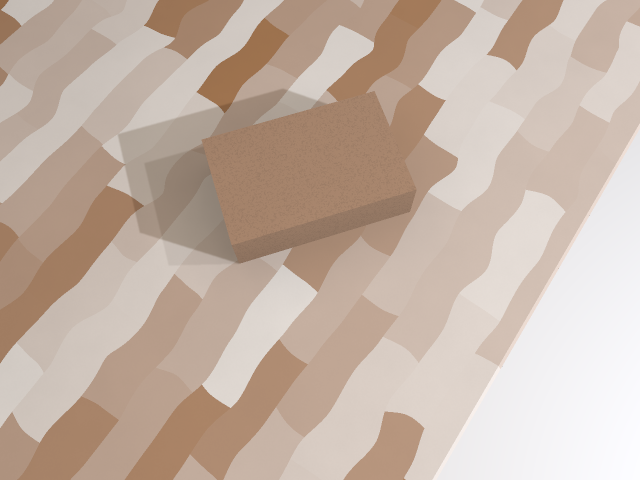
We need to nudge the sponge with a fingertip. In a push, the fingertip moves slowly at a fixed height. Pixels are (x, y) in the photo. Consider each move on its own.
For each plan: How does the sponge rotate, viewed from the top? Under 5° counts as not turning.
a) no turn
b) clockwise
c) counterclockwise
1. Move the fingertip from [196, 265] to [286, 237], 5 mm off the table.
c
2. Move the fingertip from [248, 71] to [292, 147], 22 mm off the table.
a
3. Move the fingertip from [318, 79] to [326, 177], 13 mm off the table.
b
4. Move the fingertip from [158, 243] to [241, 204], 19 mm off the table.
a
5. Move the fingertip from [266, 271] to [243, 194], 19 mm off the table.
b
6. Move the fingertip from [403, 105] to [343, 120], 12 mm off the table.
c
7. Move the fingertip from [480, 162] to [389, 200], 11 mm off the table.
b
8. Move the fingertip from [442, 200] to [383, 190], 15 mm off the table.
a
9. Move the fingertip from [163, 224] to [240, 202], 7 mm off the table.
a
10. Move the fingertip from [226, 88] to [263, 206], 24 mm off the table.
c
